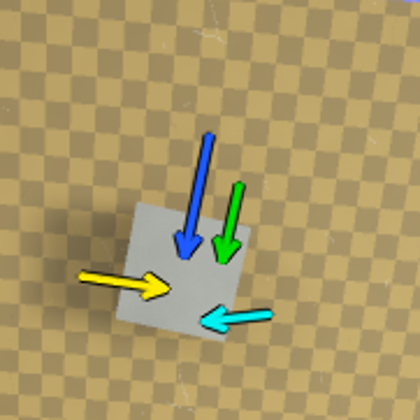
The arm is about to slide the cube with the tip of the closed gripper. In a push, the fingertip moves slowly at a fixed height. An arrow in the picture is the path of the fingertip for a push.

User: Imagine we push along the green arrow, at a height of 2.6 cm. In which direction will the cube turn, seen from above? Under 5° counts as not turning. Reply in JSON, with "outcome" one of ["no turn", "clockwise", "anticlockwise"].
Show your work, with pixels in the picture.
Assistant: The push goes from [239, 185] to [222, 259].
In the picture, it goes mostly down.
The center of mass is at [180, 272].
The push's line passes right of the center of mass.
Pushing down, right of the center of mass, turns it clockwise.
Answer: {"outcome": "clockwise"}
